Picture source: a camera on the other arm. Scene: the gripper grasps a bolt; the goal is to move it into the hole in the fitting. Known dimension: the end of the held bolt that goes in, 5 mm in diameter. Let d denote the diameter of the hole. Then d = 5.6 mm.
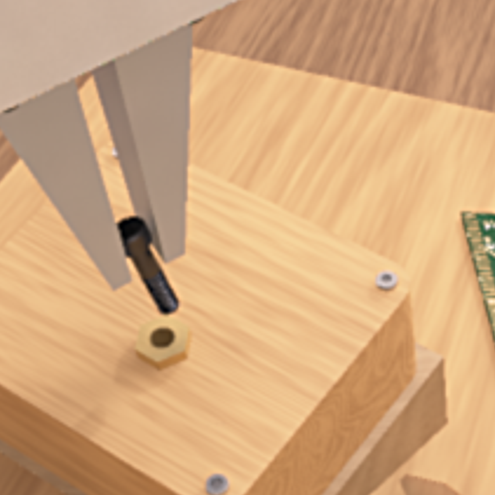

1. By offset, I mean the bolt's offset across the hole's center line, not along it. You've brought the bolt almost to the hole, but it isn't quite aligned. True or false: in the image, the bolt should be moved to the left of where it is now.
True

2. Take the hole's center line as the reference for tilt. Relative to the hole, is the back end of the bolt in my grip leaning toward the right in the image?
No

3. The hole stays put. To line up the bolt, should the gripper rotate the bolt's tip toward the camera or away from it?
Rotate the tip 8° away from the camera.

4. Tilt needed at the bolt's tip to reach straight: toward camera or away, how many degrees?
Away, 8°

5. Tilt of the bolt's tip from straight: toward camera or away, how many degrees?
Toward, 8°

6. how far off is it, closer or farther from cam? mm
farther, 1.9 mm

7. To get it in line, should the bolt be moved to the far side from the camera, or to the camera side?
To the camera side, 1.9 mm.

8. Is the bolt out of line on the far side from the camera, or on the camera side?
On the far side from the camera, 1.9 mm.
